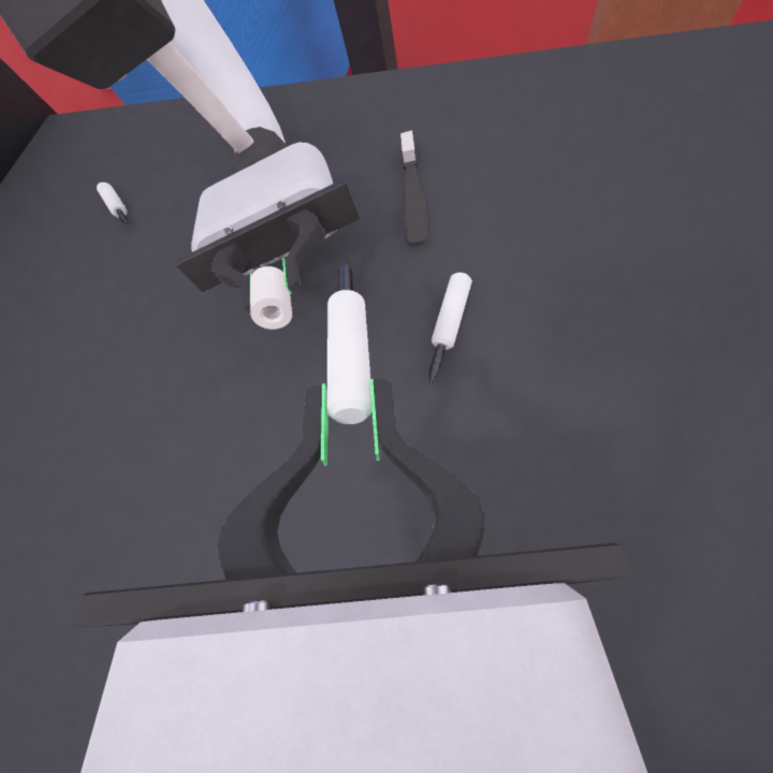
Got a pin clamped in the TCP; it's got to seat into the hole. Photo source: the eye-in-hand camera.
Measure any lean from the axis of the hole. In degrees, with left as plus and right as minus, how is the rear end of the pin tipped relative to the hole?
+8°

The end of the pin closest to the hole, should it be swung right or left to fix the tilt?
It should be swung left.

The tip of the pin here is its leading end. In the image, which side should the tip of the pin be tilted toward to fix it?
Left

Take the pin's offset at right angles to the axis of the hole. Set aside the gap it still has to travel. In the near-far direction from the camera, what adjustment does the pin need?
Move it farther from the camera.

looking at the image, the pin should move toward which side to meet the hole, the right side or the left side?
the left side

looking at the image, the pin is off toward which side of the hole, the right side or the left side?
the right side

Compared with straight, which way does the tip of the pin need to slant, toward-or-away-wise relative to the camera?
Away from the camera

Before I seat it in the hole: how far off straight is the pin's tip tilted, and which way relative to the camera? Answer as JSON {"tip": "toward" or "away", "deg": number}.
{"tip": "toward", "deg": 3}
